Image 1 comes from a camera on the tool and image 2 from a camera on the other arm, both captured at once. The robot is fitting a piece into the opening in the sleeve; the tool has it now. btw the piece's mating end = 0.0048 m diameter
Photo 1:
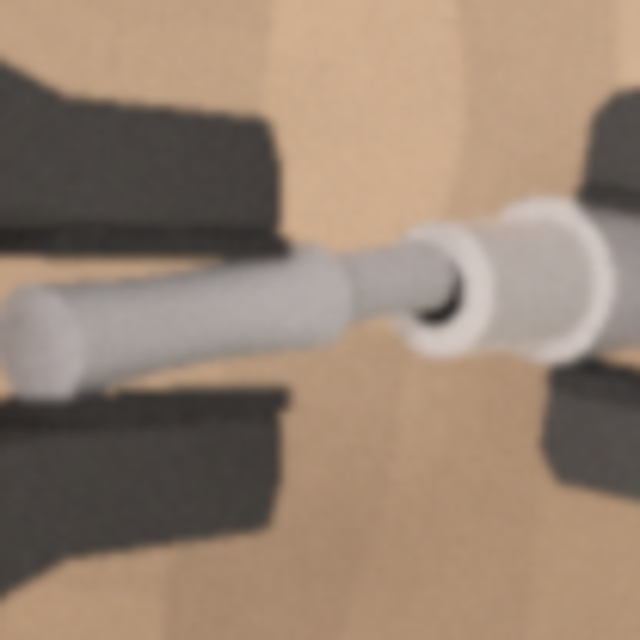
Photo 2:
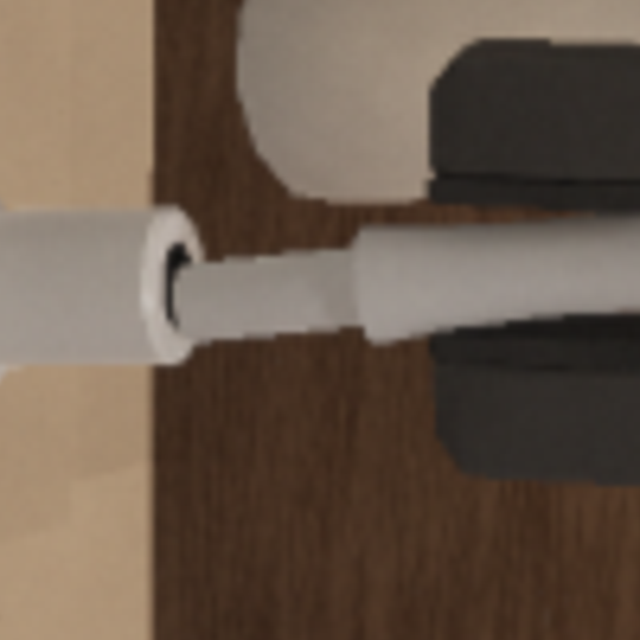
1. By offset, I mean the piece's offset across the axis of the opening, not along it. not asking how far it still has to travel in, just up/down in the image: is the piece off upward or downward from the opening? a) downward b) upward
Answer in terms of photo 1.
b
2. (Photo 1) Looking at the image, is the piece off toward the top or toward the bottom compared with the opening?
It's off toward the top of the image.
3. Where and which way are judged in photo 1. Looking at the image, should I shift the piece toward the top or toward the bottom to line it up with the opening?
Shift it toward the bottom of the image.
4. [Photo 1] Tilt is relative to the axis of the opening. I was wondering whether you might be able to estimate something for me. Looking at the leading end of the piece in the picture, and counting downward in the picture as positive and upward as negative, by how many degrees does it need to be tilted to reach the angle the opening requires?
+4°
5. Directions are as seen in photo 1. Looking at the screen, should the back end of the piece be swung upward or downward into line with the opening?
upward
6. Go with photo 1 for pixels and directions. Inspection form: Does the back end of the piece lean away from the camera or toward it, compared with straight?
The back end leans 3° away from the camera.
